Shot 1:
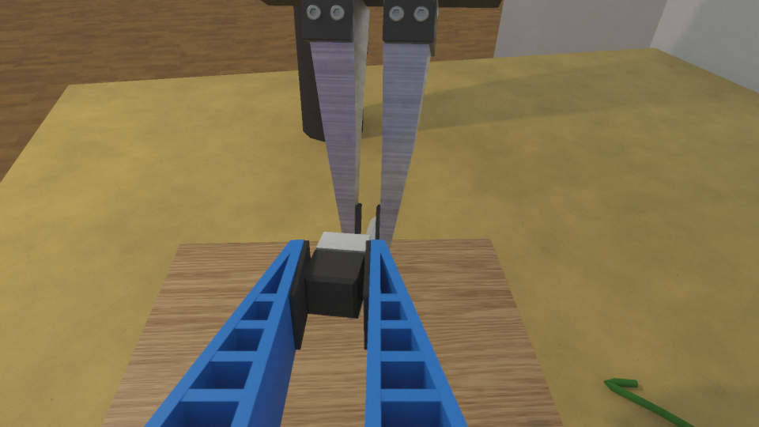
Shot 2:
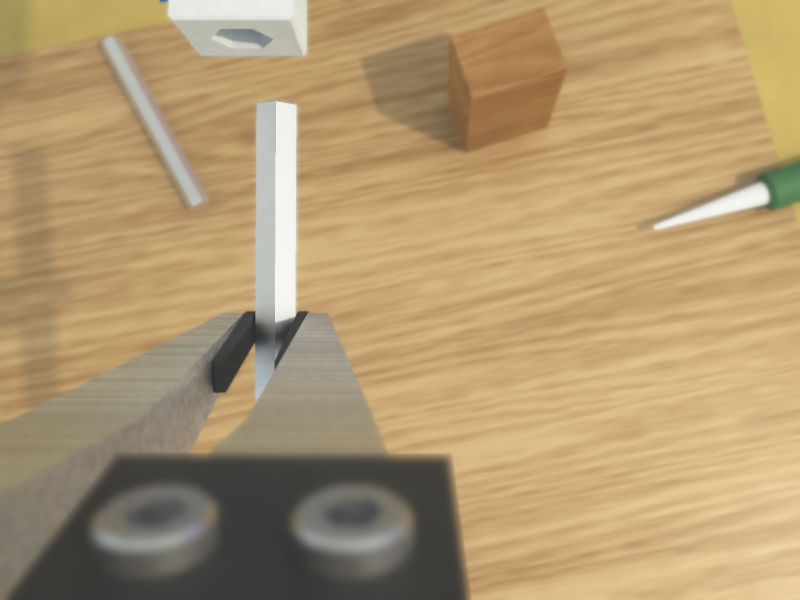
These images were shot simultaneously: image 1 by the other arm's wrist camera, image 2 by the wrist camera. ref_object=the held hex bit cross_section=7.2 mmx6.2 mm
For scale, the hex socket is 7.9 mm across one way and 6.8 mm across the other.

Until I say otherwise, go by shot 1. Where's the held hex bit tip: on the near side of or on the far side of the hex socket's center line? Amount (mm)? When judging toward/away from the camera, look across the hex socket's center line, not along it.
Far side, 25.1 mm

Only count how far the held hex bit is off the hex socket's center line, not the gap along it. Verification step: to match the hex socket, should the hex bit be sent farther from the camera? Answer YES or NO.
NO

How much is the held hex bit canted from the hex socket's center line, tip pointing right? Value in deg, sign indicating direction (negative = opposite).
0

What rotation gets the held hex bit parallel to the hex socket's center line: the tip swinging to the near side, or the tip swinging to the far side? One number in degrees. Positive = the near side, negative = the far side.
-1

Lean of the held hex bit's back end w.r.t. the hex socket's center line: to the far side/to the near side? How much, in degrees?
Far side, 1°

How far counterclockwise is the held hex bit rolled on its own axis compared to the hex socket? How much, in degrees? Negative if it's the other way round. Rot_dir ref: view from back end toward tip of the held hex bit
23

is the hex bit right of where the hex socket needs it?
yes

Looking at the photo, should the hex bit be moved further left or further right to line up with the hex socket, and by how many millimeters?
Further left, 7.1 mm
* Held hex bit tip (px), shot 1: (350, 312)
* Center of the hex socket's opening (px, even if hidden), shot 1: (347, 251)
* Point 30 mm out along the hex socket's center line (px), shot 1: (363, 207)
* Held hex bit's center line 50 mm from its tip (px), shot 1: (372, 239)
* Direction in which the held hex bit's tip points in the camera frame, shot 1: [-0.14, 0.46, -0.88]
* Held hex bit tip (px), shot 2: (276, 104)
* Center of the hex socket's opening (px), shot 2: (242, 39)
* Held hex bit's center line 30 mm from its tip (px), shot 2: (275, 293)
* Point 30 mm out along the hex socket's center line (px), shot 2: (241, 278)
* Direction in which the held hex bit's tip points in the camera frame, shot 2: [0.00, -1.00, 0.01]
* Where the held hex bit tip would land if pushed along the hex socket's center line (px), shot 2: (276, 96)
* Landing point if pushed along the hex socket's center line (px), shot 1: (349, 315)

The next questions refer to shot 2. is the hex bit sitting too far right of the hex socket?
yes

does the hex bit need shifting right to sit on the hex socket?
no

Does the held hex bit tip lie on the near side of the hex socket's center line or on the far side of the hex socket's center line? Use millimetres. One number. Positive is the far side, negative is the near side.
25.6

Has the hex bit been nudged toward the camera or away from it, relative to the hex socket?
Away from it
